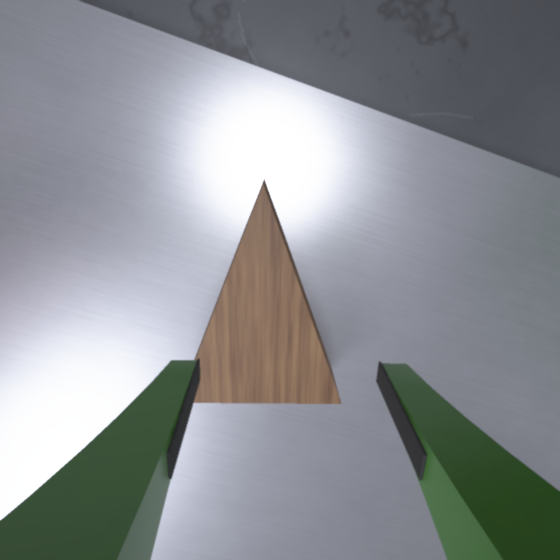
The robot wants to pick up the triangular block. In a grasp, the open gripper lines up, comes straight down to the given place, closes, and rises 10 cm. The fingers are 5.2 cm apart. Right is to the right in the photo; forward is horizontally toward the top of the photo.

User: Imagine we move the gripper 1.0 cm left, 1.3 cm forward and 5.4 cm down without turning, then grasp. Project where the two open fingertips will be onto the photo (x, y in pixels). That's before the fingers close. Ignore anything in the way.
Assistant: (195, 268) and (322, 271)

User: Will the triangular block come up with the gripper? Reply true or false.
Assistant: true
